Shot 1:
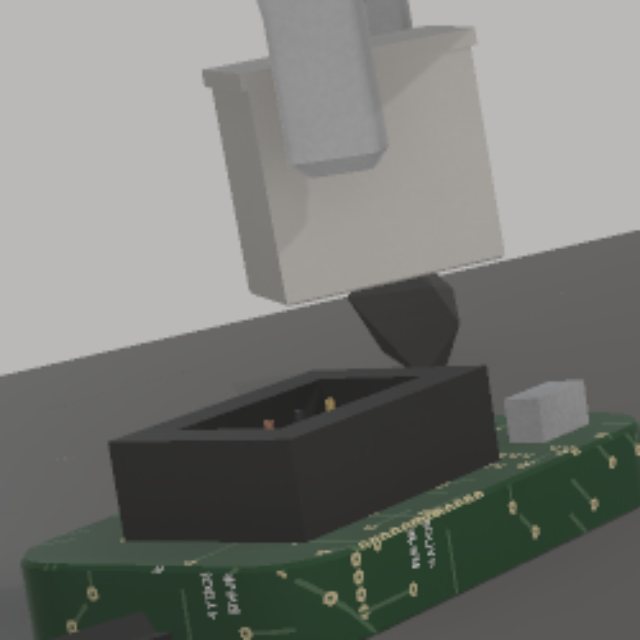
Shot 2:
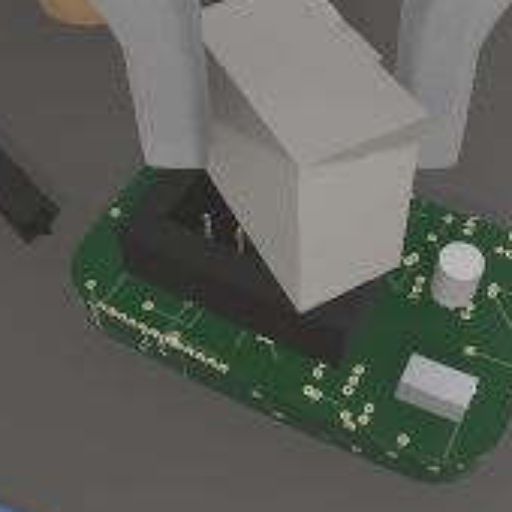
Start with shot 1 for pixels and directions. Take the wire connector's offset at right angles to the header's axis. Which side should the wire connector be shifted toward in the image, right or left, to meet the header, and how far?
Left, 11 mm
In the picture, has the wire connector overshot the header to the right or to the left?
It has overshot to the right.
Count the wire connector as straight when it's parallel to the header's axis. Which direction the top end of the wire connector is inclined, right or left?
It is inclined to the left.
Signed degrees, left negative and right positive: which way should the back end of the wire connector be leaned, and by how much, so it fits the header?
+2°
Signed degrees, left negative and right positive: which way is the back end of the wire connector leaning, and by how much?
-2°
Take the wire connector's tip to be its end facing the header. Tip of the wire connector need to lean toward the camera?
Yes
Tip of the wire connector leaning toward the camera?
No
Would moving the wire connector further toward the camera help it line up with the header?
Yes
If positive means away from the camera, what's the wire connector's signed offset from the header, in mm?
+2 mm
